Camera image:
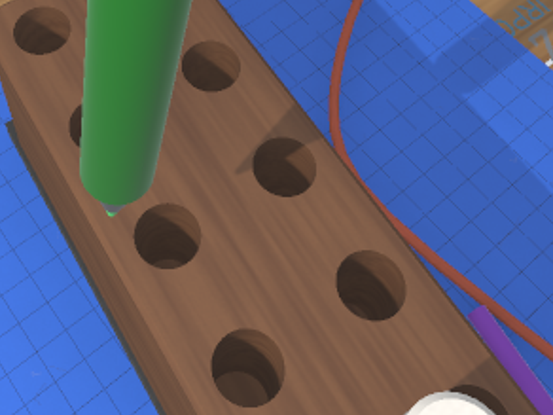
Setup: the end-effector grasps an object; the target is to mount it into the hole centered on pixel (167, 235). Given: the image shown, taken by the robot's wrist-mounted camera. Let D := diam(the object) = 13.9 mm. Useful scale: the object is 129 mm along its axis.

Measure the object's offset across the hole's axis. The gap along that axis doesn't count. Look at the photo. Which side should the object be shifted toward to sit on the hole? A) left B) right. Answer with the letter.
B

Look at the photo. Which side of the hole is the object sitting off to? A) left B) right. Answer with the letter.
A

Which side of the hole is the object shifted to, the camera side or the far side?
The camera side, 7.1 mm.

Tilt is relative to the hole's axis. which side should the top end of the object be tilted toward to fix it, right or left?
left

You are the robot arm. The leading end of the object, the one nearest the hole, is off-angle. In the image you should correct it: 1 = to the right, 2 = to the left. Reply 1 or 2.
1
